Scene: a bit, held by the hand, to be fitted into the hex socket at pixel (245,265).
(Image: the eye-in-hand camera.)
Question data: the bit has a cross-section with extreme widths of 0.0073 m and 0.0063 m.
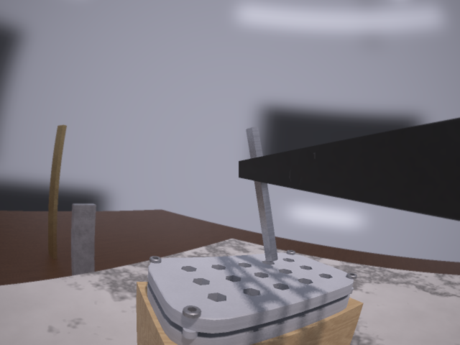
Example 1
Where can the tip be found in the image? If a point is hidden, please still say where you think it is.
[271, 260]
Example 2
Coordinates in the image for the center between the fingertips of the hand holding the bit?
[251, 169]
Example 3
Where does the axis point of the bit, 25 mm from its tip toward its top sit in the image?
[265, 213]
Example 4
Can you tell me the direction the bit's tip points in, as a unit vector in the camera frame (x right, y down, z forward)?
[0.15, 0.99, -0.06]
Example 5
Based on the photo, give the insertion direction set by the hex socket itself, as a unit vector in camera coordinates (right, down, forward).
[-0.12, 0.99, -0.04]
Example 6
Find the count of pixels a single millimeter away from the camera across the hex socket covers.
0.6
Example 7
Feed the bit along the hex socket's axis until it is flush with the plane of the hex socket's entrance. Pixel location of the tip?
[270, 268]
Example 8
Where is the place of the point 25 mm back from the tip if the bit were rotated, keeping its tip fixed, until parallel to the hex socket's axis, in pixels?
[278, 213]
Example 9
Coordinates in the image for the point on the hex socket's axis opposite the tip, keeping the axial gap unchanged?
[246, 256]
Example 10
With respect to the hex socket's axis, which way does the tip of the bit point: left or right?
right
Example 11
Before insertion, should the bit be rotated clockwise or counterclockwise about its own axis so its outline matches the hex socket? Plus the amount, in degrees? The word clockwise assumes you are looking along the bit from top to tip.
Can't tell exactly from this view: somewhere between 4° clockwise and 30° counterclockwise. A closer look or another angle would help.
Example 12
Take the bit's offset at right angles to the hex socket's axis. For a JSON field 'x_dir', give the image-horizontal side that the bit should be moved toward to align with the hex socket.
left
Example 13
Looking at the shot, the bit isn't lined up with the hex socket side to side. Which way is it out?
Right
